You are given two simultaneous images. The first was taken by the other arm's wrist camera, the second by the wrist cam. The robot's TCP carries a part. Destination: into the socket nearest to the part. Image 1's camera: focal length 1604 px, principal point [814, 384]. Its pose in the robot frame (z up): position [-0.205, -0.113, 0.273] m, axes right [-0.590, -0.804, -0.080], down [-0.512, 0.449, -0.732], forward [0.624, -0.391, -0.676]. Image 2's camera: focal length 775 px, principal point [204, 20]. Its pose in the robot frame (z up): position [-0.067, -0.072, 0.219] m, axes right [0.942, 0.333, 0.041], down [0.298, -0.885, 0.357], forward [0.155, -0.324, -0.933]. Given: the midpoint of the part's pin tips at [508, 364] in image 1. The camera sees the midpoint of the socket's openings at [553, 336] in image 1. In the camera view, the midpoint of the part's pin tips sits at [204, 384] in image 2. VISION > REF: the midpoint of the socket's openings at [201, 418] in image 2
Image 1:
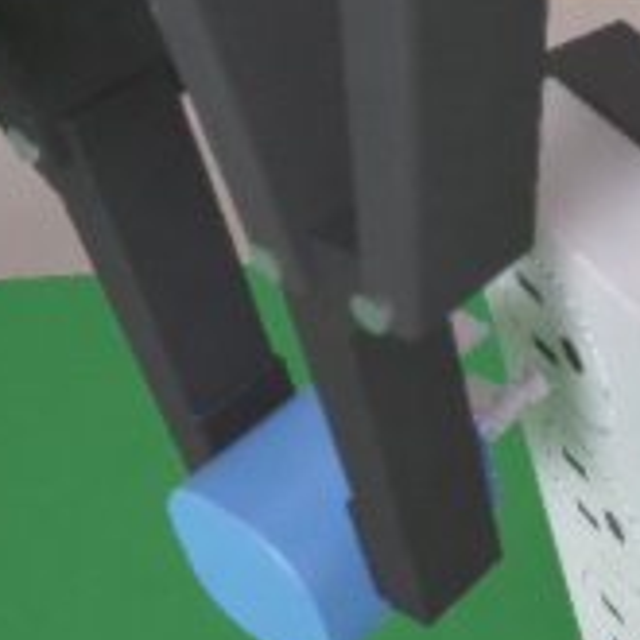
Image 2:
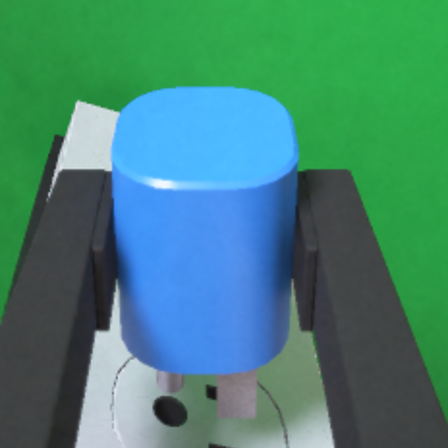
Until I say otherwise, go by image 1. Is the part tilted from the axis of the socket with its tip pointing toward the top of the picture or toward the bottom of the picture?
up

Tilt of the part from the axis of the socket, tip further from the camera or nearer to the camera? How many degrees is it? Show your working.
If it were straight, the part would be seen about 76° from end-on
It's seen about 61° from end-on
Its back end leans 76 - 61 = 15° nearer to the camera, so its tip points further from the camera
Answer: further, 15°

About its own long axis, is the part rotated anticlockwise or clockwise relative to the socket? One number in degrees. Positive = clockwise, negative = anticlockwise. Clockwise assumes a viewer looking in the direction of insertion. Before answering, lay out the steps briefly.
Across its tip, its midline runs from [467, 344] to [549, 384]
Matched to the socket, that would run from [468, 346] to [549, 382]
So it's rolled about 2° clockwise
Answer: 2

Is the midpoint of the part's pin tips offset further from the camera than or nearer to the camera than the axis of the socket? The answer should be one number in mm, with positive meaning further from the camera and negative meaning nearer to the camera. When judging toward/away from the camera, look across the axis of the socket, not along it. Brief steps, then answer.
Image 1: tip at [508, 364], socket at [553, 336]
Image 2: tip at [204, 384], socket at [201, 418]
Let g be the gap along the axis, d the offset away from image 1's camera, and s the offset downward in image 1
s ≈ 0.7 mm
In image 1 it looks 7.8 mm out along the axis: 0.96 g + 0.27 d = 7.8
In image 2 it looks -1.9 mm across the axis (right is positive): 0.45 d - 0.89 s = -1.9
Solving: g = 8.9 mm, d = -2.8 mm
Answer: -2.8

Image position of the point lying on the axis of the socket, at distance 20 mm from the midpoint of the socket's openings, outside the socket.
[435, 395]

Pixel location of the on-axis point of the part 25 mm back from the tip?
[387, 467]

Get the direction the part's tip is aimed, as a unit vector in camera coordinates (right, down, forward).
[0.56, -0.58, 0.59]

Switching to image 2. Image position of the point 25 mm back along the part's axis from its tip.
[204, 267]

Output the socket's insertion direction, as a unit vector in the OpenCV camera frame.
[-0.33, 0.89, 0.32]

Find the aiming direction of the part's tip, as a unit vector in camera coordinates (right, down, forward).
[0.00, 0.93, 0.37]

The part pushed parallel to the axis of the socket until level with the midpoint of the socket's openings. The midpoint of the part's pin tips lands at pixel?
[187, 421]

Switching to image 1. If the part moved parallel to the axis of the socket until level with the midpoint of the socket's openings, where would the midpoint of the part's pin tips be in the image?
[560, 337]

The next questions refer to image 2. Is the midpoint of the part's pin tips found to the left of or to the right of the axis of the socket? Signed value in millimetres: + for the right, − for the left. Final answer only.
-1.9

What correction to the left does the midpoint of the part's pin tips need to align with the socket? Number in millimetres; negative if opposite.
-1.9

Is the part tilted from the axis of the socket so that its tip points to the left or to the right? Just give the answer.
right
